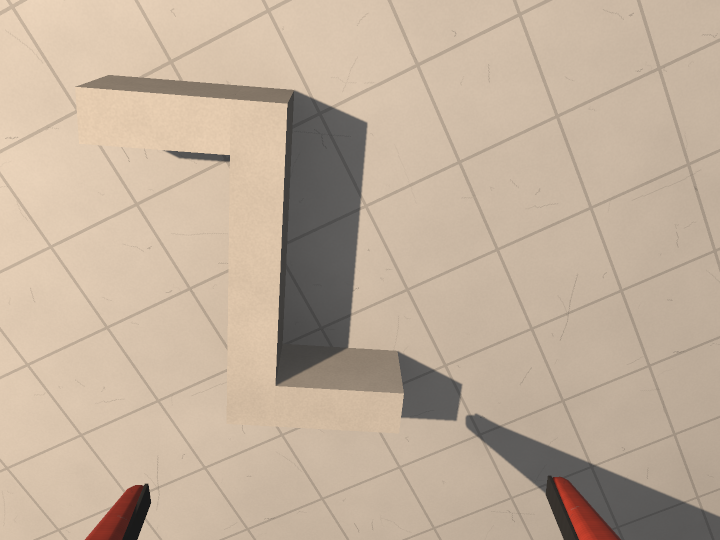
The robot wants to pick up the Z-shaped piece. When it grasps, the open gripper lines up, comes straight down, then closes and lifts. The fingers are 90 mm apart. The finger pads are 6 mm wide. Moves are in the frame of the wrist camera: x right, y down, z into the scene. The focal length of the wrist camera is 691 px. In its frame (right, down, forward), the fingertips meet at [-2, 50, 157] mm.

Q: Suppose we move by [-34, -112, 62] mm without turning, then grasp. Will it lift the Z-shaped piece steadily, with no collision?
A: No.

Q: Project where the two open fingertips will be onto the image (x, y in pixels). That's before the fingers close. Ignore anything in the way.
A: [103, 75] and [388, 73]

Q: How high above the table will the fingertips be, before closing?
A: 15 mm

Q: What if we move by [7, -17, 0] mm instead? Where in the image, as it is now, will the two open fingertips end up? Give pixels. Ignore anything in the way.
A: [180, 416] and [576, 409]

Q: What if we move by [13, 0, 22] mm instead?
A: [227, 465] and [574, 458]

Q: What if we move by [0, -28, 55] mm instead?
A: [204, 341] and [498, 336]

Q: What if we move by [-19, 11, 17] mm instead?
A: [93, 513] and [451, 505]

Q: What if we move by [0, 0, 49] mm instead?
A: [200, 439] and [502, 433]

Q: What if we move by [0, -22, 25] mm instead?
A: [179, 376] and [520, 370]
